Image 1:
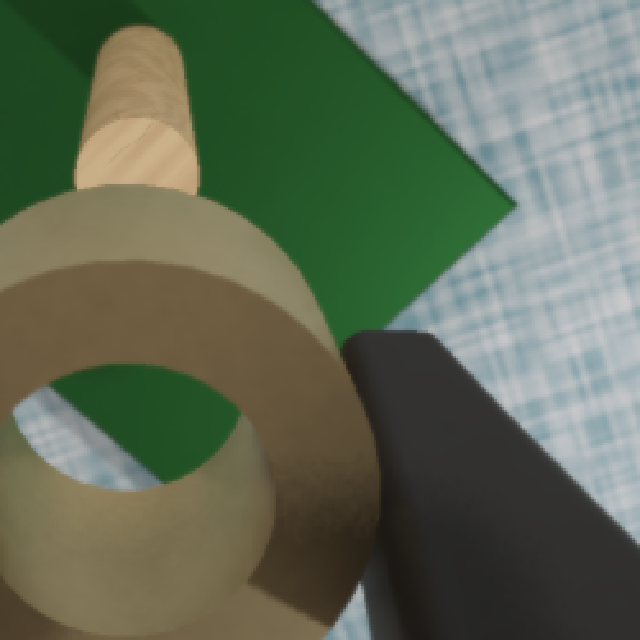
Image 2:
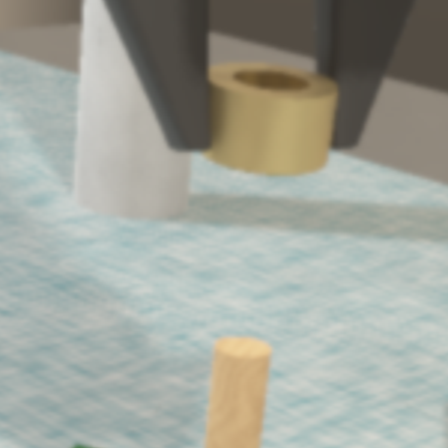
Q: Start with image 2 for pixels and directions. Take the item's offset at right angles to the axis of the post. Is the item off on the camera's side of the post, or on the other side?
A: the other side
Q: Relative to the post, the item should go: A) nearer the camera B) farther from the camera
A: A
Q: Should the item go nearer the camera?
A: Yes
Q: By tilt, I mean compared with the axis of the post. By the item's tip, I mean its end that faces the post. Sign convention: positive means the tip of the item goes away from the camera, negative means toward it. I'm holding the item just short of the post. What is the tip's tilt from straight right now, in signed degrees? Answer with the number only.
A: 3
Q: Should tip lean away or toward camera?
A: toward
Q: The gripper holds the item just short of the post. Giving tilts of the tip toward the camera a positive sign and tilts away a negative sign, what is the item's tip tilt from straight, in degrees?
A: -3°
